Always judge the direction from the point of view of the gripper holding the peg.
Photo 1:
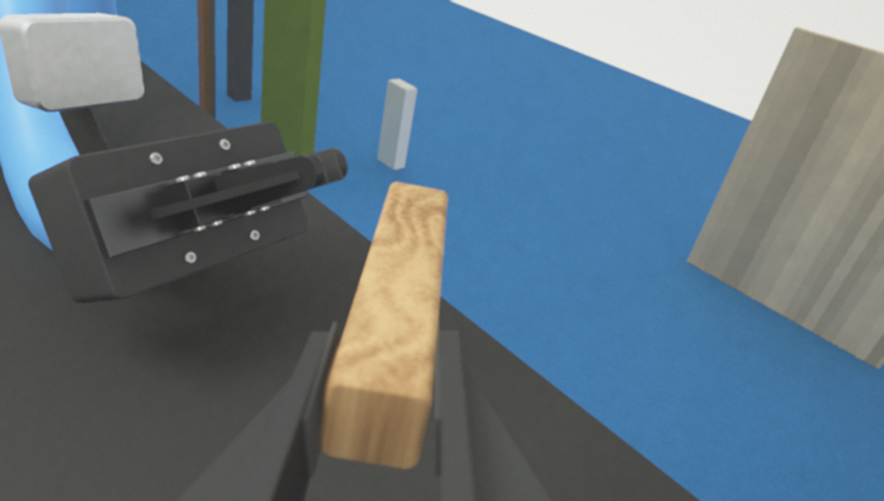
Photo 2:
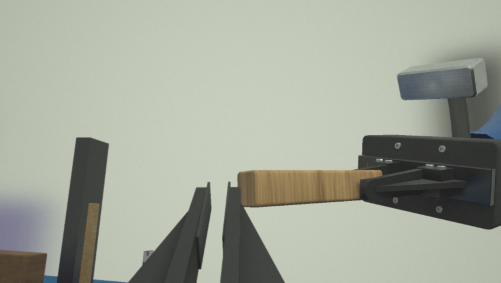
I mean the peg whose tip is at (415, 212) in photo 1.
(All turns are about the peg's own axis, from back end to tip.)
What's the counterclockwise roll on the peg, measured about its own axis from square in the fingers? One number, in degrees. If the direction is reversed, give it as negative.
-11
